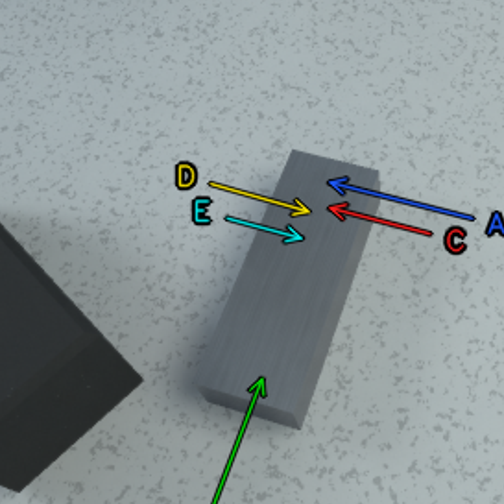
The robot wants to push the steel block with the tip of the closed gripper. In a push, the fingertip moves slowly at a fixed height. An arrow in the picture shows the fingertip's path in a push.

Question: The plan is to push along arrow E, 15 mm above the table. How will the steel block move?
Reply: It slides, and turns clockwise by about 25° (seen from above).
